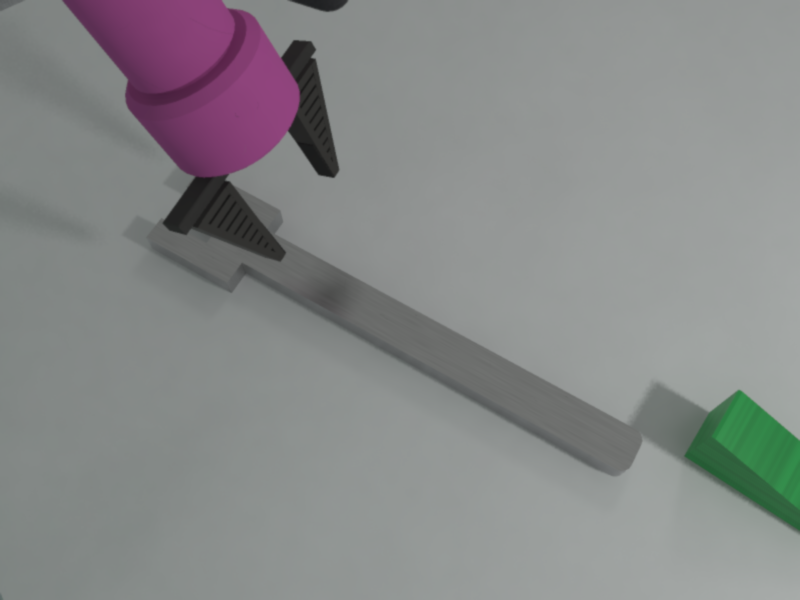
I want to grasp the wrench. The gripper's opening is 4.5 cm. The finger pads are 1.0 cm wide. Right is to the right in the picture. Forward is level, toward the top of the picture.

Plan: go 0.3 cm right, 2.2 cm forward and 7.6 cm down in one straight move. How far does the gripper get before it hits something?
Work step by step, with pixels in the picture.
Path of the gripper's tip: (302, 213) to (323, 243)
Height above the table: 8.6 cm to 1.0 cm
After 7.3 cm, a finger hits the wrench at (290, 278).
Answer: About 7.3 cm
